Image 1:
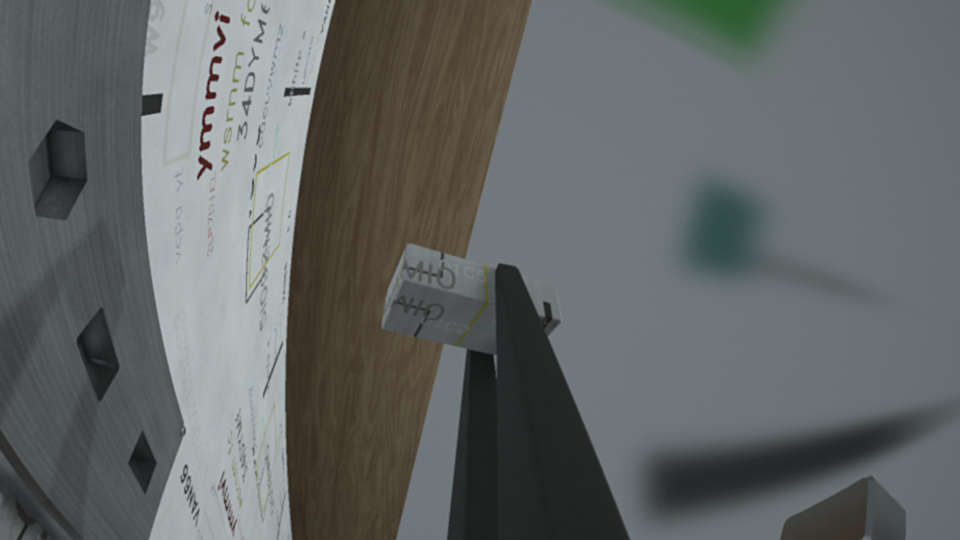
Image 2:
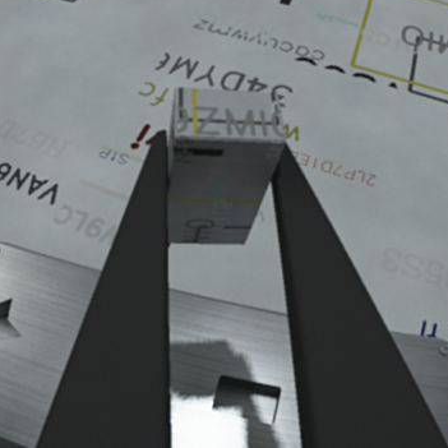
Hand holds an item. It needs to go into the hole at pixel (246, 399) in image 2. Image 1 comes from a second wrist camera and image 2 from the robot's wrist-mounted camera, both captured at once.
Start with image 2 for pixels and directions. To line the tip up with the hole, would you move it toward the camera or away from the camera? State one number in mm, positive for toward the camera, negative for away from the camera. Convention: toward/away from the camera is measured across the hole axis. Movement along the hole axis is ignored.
22
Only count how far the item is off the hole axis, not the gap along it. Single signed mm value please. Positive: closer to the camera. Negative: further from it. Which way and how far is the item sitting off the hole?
-22
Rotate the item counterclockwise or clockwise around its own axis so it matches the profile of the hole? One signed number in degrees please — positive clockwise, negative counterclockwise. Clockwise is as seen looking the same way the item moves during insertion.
16.5
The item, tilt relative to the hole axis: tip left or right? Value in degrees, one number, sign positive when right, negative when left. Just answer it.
-6.8
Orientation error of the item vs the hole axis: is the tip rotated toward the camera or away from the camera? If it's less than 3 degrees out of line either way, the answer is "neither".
neither
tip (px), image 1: (393, 287)
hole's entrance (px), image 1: (99, 355)
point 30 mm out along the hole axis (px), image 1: (203, 382)
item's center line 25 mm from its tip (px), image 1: (490, 312)
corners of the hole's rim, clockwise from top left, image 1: (102, 305), (120, 367), (99, 403), (75, 340)
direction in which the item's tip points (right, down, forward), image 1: [-0.92, -0.26, -0.29]
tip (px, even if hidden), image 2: (202, 222)
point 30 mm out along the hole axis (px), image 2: (255, 374)
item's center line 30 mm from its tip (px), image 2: (221, 144)
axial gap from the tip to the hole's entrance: 71 mm
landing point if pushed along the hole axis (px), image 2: (200, 330)
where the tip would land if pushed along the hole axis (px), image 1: (123, 240)
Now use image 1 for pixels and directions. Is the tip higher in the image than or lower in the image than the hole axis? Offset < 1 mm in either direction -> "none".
higher
